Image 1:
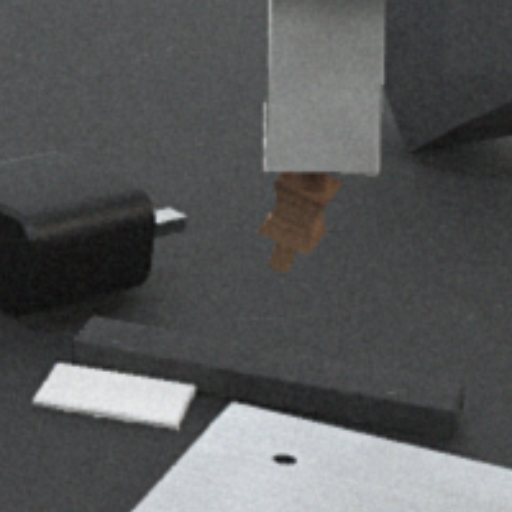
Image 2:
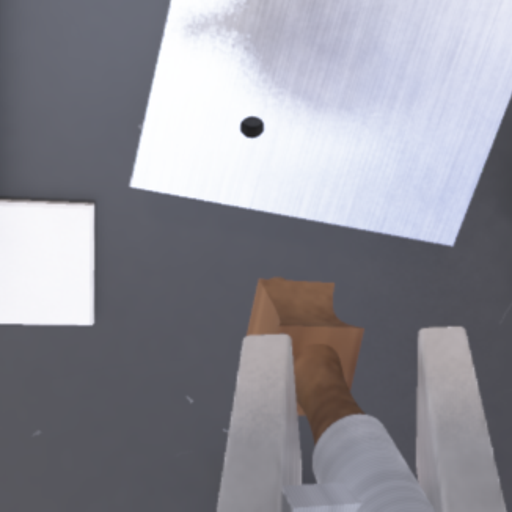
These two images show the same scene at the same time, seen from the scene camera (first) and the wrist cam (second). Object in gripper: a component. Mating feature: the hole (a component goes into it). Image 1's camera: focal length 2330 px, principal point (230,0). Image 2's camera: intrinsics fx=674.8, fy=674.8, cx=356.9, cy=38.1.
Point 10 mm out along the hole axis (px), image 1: (290,411)
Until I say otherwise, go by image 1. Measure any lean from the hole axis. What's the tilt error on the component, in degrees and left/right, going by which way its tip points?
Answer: 10.9° left
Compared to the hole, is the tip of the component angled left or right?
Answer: Left.
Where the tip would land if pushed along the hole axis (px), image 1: (256,465)
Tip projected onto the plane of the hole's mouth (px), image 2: (274,150)
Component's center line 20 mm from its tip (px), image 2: (315,375)
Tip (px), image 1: (279,265)
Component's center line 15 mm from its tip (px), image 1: (302,200)
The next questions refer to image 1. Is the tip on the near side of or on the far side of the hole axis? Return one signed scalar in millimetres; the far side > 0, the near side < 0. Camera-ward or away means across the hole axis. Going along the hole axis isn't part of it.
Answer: -4
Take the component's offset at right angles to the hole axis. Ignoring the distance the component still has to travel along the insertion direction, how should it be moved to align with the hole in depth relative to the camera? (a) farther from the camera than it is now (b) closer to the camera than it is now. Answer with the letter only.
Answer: a
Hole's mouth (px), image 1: (284,459)
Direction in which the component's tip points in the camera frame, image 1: [-0.27, 0.85, 0.46]
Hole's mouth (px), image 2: (252,127)
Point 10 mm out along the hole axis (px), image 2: (250,152)
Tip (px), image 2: (275,290)
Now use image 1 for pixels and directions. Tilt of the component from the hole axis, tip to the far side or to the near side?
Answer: Far side
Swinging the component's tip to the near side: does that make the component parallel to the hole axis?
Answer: Yes
